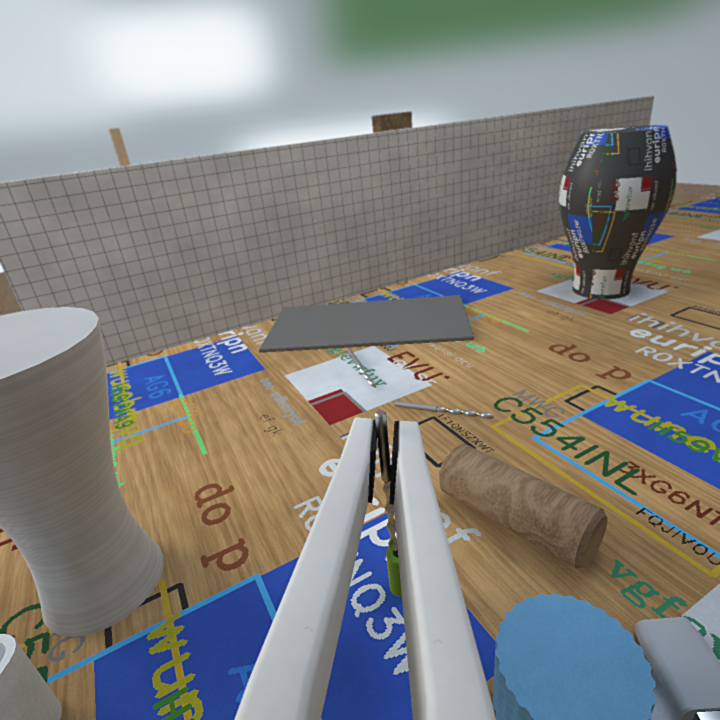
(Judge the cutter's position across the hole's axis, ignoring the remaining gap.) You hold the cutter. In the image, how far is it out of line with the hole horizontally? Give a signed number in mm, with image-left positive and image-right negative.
+2.0 mm

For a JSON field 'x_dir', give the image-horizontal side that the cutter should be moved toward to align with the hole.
right

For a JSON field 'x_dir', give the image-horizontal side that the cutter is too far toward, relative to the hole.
left
